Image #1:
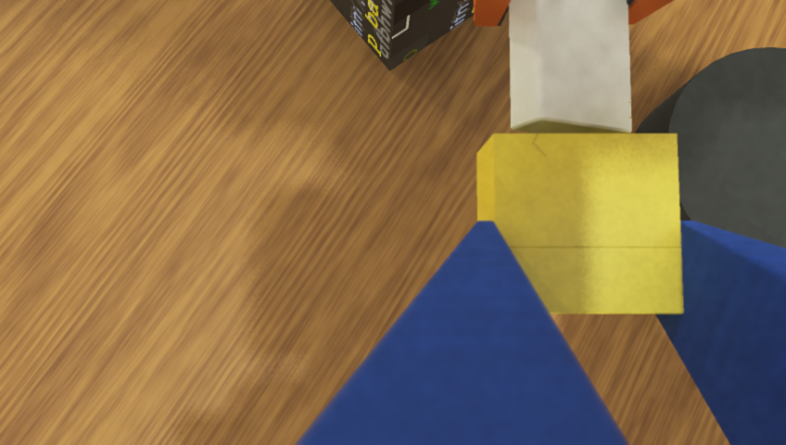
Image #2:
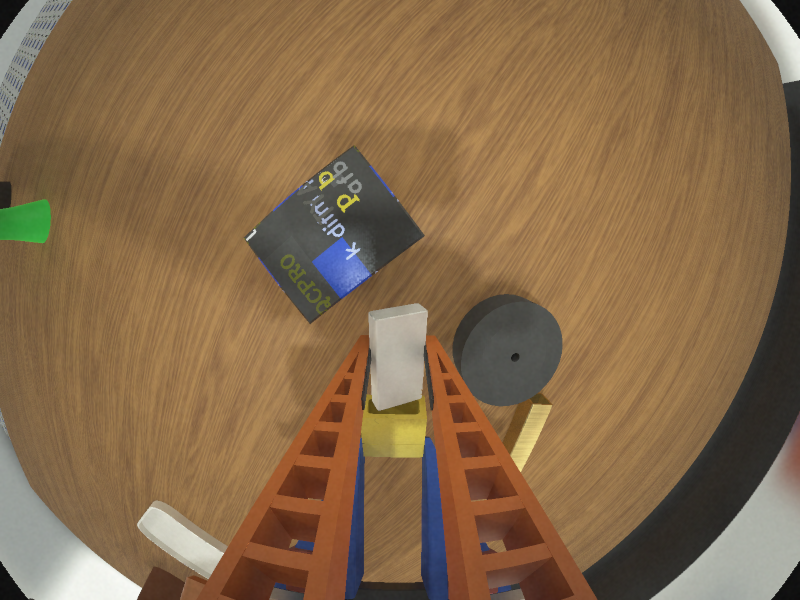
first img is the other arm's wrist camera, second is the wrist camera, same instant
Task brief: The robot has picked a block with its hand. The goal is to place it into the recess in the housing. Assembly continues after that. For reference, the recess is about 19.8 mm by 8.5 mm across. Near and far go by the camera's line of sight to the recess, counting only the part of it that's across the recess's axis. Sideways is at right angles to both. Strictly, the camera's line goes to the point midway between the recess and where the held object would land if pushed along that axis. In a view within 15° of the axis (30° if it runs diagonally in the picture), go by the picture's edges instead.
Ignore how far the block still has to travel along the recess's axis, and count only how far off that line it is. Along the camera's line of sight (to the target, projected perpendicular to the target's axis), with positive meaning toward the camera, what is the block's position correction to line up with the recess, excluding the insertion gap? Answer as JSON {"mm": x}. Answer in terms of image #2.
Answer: {"mm": 1.5}
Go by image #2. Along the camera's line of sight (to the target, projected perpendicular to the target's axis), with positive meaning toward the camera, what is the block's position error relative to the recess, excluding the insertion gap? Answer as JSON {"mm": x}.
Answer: {"mm": -1.5}
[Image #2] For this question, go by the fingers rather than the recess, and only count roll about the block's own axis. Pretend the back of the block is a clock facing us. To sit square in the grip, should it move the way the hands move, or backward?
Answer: It should move the way the hands move, 25°.
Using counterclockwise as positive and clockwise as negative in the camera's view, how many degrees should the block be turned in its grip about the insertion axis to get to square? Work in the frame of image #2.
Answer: -25°
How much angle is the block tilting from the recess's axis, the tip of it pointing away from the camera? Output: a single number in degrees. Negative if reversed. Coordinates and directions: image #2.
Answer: 0
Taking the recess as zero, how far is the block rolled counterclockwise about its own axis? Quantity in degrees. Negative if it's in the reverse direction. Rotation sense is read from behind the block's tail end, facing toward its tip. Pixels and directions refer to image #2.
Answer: +25
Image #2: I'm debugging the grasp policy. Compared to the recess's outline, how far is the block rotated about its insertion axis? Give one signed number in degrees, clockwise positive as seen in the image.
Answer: -25°
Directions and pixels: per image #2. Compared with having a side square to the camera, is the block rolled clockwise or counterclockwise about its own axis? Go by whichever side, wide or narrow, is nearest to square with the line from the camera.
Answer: Counterclockwise
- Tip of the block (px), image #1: (572, 131)
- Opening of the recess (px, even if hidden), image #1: (567, 144)
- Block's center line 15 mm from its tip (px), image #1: (569, 34)
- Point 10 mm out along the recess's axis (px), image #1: (566, 78)
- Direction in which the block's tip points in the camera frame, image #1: [0.00, 1.00, -0.06]
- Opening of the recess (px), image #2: (393, 406)
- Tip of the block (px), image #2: (397, 399)
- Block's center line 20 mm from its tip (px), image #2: (397, 356)
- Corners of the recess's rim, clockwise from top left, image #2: (368, 398), (418, 399), (420, 414), (366, 413)
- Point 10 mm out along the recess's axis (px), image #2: (393, 386)
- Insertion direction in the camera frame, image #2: [-0.02, 0.92, 0.38]
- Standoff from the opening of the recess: 2.3 mm
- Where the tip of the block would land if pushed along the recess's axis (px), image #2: (396, 403)
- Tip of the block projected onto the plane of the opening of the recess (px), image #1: (572, 146)
